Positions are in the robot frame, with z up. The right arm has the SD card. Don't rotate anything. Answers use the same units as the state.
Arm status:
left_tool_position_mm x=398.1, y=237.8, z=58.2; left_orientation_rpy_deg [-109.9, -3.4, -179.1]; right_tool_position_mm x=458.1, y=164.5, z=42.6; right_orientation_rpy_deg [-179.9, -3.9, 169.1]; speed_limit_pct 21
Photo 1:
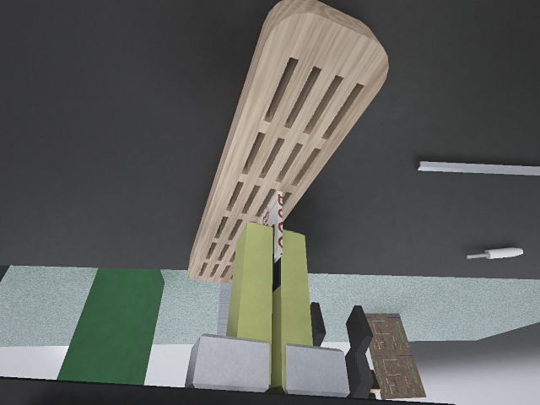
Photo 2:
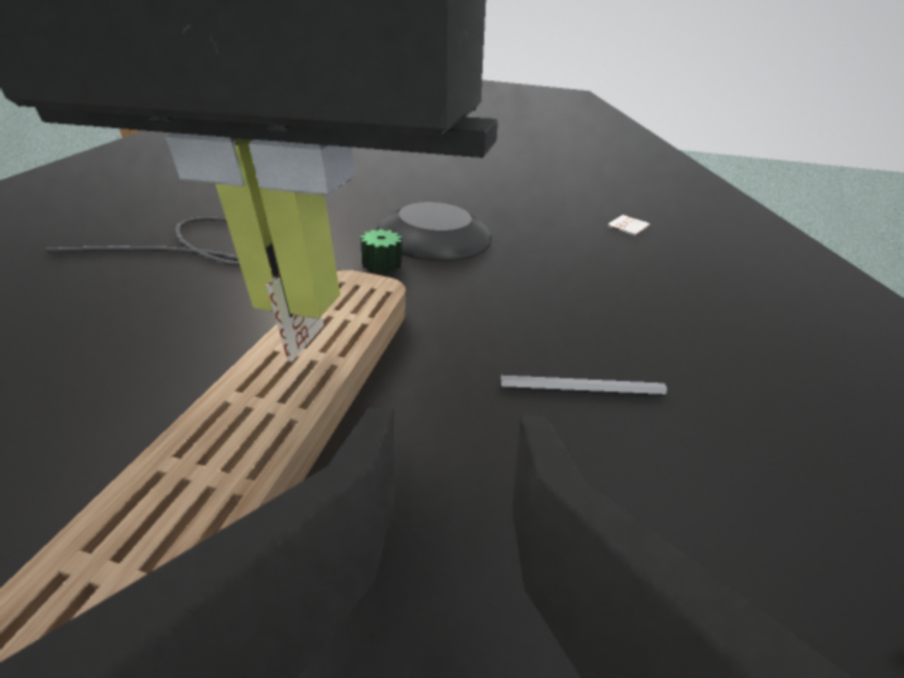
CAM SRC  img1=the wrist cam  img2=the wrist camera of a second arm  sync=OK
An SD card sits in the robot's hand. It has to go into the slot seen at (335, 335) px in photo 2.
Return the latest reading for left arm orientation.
[-109.9, -3.4, -179.1]

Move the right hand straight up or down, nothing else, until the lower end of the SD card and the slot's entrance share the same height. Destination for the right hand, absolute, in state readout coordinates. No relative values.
x=458.1, y=164.5, z=32.7
